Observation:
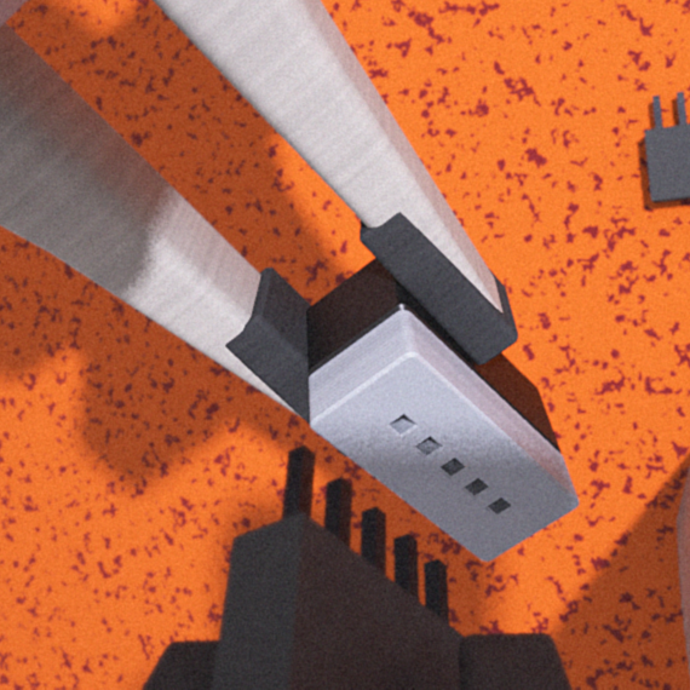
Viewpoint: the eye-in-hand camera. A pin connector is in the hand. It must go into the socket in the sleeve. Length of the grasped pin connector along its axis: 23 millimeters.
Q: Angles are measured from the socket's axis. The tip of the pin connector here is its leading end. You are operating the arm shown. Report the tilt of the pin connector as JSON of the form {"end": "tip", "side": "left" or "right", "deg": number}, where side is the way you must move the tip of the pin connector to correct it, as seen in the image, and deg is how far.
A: {"end": "tip", "side": "left", "deg": 6.9}
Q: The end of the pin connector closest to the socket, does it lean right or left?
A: It leans right.
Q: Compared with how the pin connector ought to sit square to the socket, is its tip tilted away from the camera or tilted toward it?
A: Toward it
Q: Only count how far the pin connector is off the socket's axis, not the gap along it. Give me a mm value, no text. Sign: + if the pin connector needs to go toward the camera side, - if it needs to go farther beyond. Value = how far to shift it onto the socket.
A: -25
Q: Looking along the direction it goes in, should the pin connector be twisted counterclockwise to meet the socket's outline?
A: Yes.
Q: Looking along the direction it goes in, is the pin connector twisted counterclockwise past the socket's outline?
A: No.
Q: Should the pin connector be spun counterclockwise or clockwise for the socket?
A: Counterclockwise
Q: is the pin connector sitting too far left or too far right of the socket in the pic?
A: too far left
